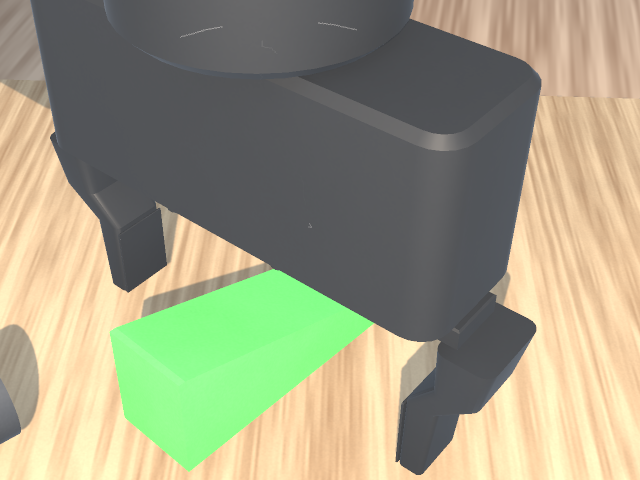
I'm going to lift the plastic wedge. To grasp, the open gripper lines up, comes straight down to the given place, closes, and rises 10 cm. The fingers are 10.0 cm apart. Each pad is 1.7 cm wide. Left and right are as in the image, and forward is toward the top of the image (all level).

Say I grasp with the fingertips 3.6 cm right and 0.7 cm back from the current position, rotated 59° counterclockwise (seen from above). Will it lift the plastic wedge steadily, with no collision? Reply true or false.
false
